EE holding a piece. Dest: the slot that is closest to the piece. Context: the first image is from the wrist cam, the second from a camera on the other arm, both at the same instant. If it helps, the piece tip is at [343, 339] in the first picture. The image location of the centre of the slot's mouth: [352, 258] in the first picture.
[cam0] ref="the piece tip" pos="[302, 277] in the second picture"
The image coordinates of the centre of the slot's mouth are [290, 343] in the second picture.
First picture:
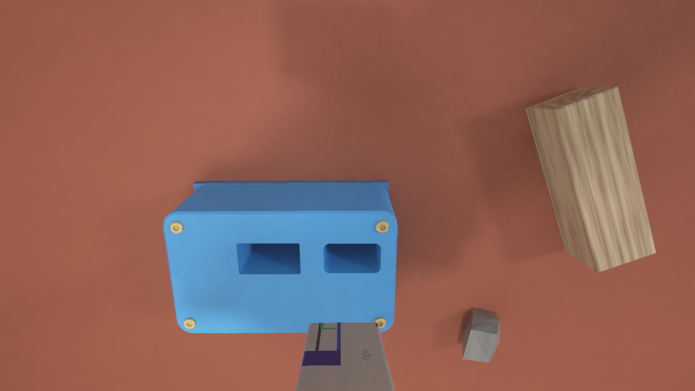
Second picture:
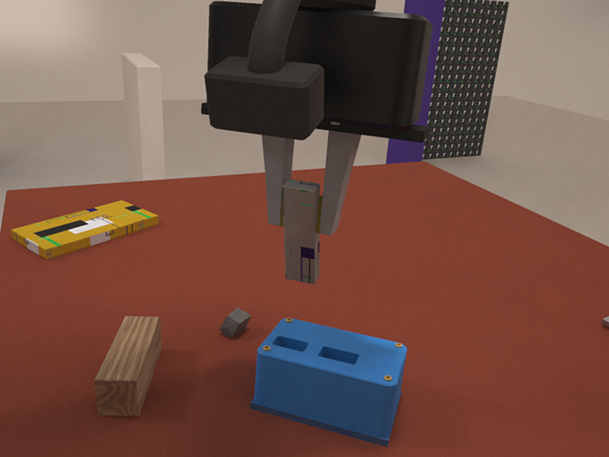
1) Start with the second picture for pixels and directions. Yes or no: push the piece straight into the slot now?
No. Swing the piece's rear end 5 degrees right and 14 degrees away from the camera, pivoting on its tip. Move the piece 3.5 mm left and 1.1 mm toward the camera. Then slide it straight in.
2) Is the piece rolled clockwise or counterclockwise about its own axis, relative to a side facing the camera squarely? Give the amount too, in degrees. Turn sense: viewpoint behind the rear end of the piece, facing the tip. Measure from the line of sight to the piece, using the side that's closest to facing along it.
clockwise, 19 degrees
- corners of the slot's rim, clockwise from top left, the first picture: [323, 243], [381, 243], [380, 273], [323, 273]
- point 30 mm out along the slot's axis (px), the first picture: [354, 304]
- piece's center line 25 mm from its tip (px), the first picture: [344, 387]
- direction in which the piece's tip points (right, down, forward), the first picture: [-0.01, -0.05, 1.00]
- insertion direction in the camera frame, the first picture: [0.00, -0.30, 0.95]
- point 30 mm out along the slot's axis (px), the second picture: [294, 298]
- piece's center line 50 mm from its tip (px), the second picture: [301, 202]
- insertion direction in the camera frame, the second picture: [-0.09, 0.95, 0.31]
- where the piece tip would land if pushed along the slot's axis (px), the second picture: [296, 343]
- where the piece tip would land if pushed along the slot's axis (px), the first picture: [343, 263]
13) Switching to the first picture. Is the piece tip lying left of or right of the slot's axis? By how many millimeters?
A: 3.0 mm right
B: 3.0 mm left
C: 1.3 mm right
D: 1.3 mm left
B
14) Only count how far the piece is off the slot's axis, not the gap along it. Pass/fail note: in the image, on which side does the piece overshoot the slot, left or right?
Left
